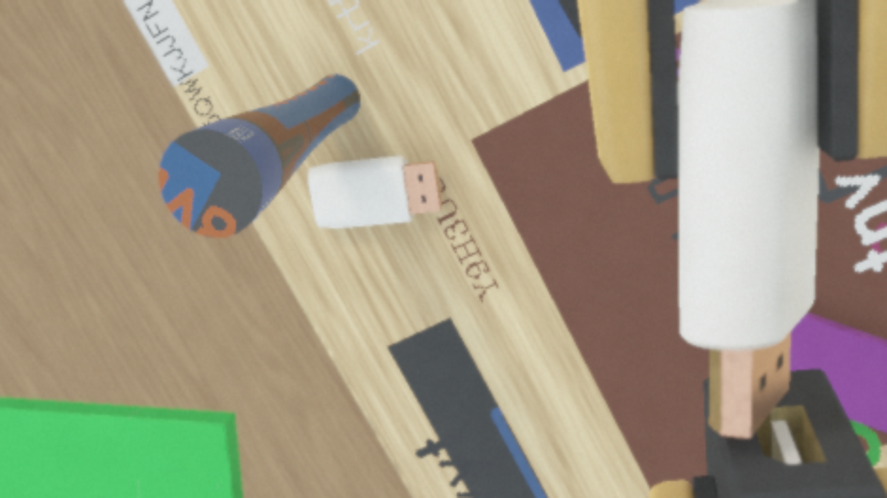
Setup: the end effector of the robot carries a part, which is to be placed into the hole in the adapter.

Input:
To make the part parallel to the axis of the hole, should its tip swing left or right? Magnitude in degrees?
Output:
2.3 degrees right

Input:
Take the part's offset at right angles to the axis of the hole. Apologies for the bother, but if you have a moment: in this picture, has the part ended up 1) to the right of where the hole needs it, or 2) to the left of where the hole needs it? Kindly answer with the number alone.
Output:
2

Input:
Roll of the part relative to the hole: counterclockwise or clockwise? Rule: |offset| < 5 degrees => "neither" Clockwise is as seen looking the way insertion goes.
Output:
clockwise
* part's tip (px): [747, 412]
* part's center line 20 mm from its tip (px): [750, 203]
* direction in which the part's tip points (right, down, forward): [0.07, 0.92, 0.38]
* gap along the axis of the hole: 2.4 mm
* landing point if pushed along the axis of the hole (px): [747, 435]
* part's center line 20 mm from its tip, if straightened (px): [741, 204]
